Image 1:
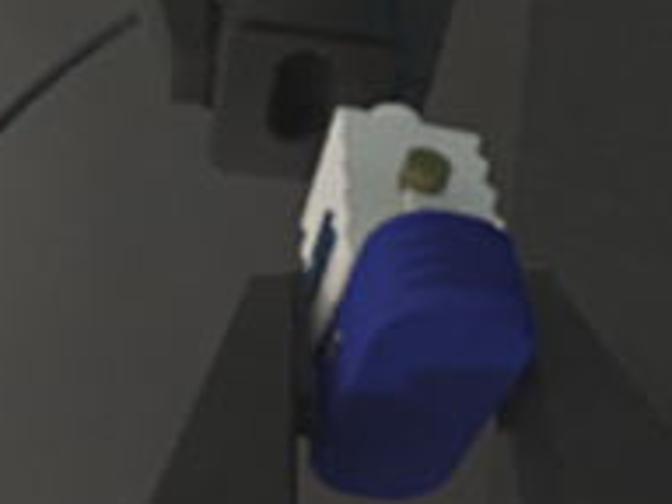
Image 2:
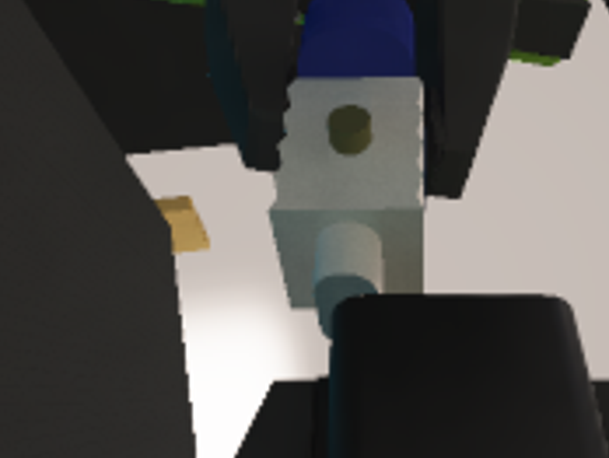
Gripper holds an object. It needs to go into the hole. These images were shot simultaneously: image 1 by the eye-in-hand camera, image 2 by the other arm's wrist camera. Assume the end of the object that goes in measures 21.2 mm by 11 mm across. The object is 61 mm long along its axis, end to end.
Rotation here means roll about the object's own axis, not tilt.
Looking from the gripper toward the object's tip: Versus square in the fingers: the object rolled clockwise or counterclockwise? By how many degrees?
14 degrees clockwise
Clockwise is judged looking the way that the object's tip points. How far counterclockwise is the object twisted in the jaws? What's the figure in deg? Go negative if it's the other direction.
-14
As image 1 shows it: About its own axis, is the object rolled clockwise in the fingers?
yes
